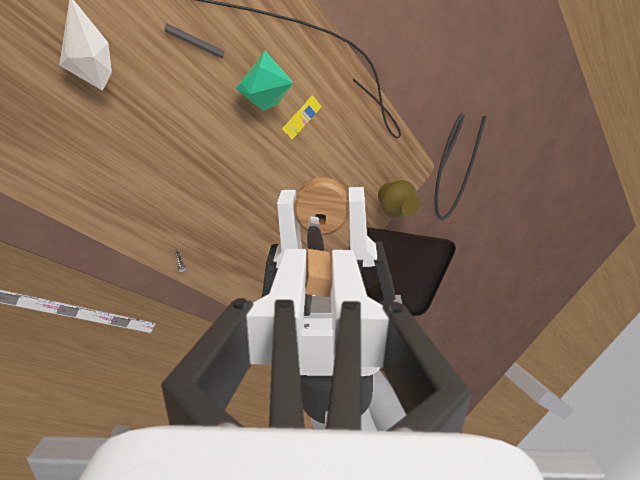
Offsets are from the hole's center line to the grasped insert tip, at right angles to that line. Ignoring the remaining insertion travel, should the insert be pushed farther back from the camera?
Yes.
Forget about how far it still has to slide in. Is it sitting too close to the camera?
Yes
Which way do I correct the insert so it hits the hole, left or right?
right
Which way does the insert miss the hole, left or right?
left
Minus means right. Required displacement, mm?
-4 mm
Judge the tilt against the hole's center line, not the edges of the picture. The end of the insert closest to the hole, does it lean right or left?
It leans left.
